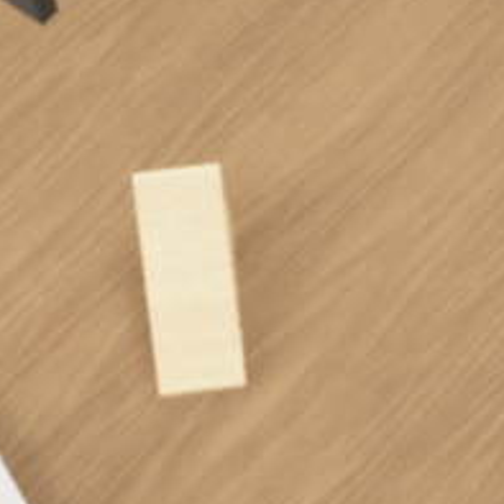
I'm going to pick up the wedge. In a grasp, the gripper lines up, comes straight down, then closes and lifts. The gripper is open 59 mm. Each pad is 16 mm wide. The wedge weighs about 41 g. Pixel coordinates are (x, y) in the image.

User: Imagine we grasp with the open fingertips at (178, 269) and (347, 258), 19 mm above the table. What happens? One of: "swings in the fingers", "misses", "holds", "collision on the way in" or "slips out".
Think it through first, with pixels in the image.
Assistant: Way in: a finger hits the wedge at (155, 232).
Answer: collision on the way in
